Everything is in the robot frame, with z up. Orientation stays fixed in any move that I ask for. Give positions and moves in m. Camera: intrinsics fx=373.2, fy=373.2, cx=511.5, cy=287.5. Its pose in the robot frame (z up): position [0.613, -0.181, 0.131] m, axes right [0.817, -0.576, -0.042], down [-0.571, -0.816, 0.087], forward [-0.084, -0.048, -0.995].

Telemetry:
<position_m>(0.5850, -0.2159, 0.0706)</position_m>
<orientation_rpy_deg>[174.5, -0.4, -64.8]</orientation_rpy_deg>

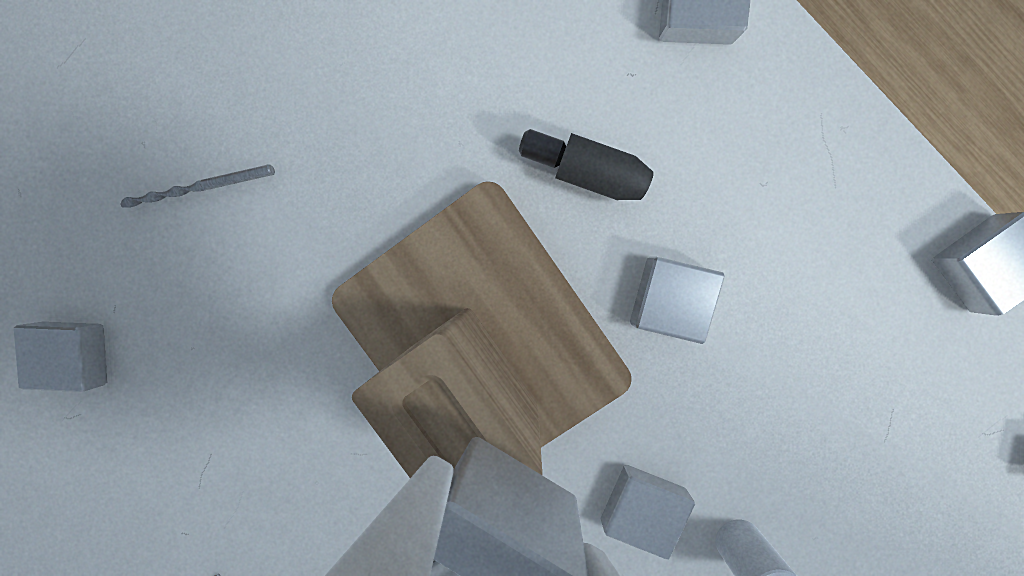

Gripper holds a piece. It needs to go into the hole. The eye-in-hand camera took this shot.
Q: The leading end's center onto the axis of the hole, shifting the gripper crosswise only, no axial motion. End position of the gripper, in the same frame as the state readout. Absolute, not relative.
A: (0.5745, -0.2029, 0.0706)
